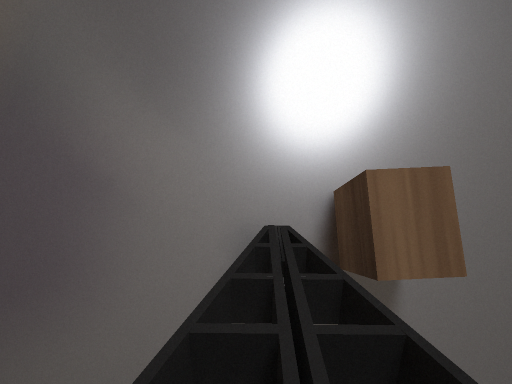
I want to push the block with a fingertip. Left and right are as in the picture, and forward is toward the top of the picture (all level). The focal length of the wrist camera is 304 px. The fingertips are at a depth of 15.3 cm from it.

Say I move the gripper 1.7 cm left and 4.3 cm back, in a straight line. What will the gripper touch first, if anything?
Nothing

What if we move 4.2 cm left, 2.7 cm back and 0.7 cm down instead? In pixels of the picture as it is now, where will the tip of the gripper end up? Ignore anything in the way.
(195, 285)
